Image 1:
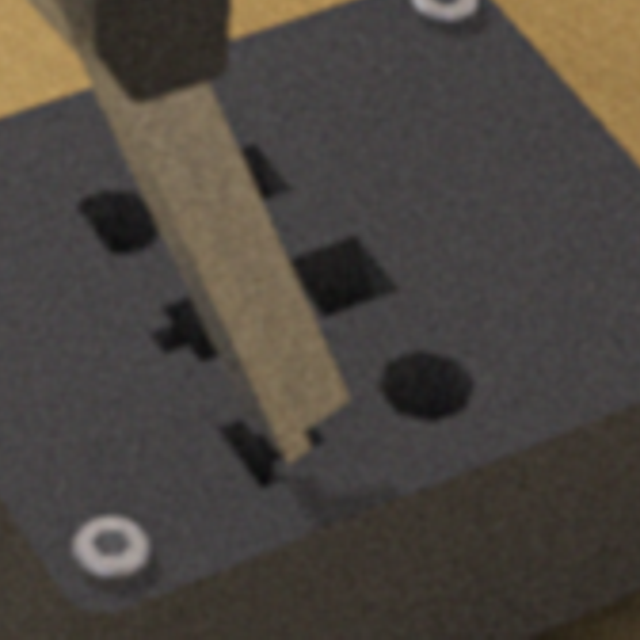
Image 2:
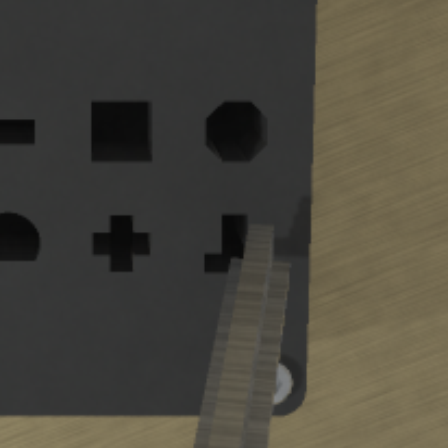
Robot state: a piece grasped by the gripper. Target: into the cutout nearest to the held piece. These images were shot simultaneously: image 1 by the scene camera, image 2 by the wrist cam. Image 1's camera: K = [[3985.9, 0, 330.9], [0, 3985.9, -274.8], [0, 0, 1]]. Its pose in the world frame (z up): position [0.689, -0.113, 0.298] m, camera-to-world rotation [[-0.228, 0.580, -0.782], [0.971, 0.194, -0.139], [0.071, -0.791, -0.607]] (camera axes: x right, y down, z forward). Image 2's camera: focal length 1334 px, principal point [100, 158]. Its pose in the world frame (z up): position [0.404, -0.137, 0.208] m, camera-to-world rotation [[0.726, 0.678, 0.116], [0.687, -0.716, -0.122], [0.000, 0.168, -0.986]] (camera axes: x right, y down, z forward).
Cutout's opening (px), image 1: [278, 443]
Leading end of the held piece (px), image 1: [305, 416]
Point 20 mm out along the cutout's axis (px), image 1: [292, 286]
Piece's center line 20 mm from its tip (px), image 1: [234, 262]
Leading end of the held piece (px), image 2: [260, 248]
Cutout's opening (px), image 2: [234, 243]
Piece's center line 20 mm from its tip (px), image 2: [246, 335]
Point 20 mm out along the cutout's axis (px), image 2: [250, 281]
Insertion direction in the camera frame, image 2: [0.00, -0.17, 0.99]
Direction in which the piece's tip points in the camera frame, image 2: [0.19, -0.47, 0.86]
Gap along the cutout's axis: 6.1 mm
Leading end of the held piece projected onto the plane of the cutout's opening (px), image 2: [255, 238]
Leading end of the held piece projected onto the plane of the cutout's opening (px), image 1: [301, 462]
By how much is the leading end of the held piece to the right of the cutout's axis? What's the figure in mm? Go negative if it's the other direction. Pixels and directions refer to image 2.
2.9
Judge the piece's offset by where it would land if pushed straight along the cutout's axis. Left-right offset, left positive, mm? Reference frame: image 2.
-2.9 mm
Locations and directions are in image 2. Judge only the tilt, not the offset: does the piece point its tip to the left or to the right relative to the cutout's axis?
Right
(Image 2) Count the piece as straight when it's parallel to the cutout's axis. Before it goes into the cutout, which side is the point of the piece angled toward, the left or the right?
It's angled toward the right.
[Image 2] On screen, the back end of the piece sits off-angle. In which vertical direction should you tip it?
Up
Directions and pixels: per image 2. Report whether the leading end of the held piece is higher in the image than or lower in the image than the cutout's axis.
Higher
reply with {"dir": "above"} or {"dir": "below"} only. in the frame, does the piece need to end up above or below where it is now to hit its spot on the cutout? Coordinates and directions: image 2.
{"dir": "below"}
